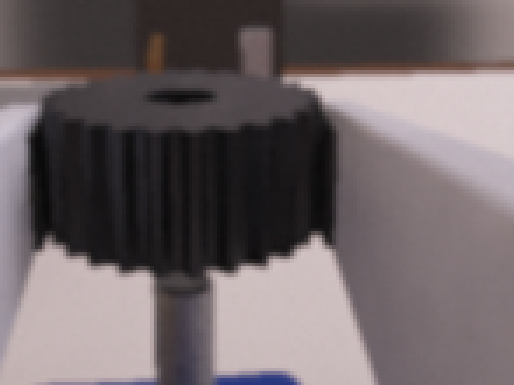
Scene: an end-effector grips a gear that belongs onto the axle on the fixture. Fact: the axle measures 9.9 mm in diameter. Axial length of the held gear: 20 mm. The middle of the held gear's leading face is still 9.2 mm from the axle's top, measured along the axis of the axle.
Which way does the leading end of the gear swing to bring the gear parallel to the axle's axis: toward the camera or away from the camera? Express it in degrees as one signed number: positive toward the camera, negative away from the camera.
0
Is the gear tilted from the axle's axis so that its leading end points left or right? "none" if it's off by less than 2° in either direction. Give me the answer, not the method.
none
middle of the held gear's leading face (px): (182, 223)
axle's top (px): (184, 278)
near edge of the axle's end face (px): (184, 289)
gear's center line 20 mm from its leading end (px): (181, 97)
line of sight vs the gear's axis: 69°
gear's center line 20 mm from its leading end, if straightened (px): (181, 97)
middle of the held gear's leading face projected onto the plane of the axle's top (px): (183, 277)
